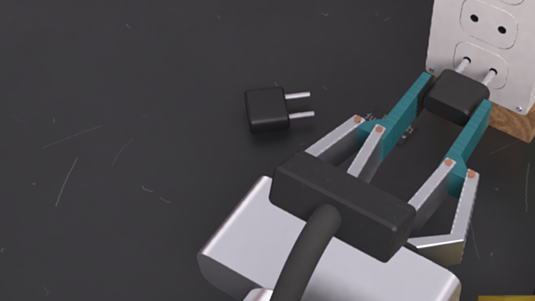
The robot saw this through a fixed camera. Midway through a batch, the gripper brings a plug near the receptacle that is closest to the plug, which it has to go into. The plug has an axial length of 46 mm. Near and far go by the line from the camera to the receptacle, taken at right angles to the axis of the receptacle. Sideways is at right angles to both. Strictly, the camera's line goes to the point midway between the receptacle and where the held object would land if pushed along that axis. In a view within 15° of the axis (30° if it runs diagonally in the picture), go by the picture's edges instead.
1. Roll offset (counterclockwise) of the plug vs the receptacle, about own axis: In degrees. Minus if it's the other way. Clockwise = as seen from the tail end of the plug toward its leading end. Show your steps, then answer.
Across its leading end, its midline runs from [463, 59] to [495, 73]
Matched to the receptacle, that would run from [463, 59] to [495, 73]
So it's rolled about 0°
Final answer: 0
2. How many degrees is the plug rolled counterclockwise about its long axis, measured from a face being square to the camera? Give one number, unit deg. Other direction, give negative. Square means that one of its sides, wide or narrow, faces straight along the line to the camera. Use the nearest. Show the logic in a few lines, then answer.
Across its leading end, its midline runs from [463, 59] to [495, 73]
Square to the camera, that would run from [465, 56] to [494, 77]
So it's rolled about 19° counterclockwise
Final answer: 19
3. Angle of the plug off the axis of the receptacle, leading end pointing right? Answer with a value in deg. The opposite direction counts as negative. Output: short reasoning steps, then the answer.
Leading end at [479, 66]
30 mm back along its center line: [458, 95]
If it were straight, that would be at [458, 95]
The difference has a component of 0.2 px left
At about 1.59 px/mm, that's 0.2 / 1.59 = 0.1 mm
Its tail end leans asin(0.1 / 30) = 0° that way
Final answer: 0
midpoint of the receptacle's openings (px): [480, 65]
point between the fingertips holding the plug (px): [455, 98]
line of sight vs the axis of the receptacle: 47°
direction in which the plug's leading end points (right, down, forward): [0.53, -0.65, 0.54]
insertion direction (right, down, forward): [0.52, -0.66, 0.55]
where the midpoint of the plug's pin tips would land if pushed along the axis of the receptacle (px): [480, 65]
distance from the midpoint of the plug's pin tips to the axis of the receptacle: 0.2 mm
